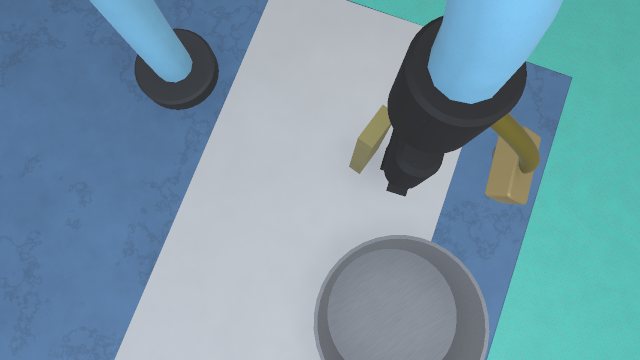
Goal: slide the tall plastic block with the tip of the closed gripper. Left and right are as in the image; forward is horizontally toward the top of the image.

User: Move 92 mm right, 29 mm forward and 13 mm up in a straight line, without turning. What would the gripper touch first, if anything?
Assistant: Nothing
